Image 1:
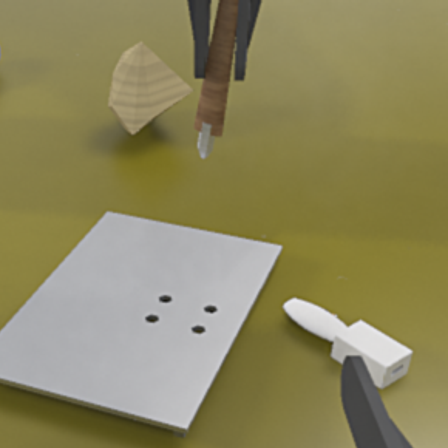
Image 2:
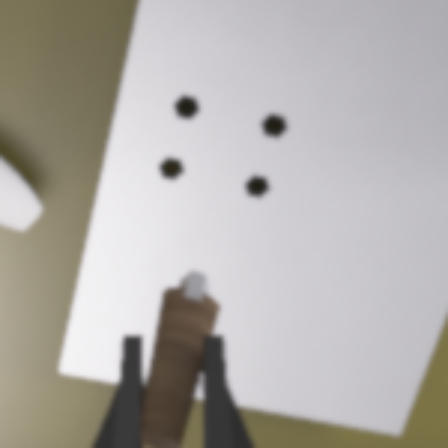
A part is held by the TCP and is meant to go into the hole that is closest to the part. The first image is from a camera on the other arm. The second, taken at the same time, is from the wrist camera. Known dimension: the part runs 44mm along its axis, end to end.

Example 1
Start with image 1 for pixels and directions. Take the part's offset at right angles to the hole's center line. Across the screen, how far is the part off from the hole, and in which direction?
1.0 mm to the left
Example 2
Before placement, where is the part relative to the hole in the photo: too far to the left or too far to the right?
It's too far to the left.
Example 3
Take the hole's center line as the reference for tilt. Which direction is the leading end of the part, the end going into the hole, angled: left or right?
left
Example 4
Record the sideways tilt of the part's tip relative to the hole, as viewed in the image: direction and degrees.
Left, 6°
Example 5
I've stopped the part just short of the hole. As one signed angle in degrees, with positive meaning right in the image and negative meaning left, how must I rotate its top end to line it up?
-6°
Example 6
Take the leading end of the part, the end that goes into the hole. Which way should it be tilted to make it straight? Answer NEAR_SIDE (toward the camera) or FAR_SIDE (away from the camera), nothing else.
NEAR_SIDE
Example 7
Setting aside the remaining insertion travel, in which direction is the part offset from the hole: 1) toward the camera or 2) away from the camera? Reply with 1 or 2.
2
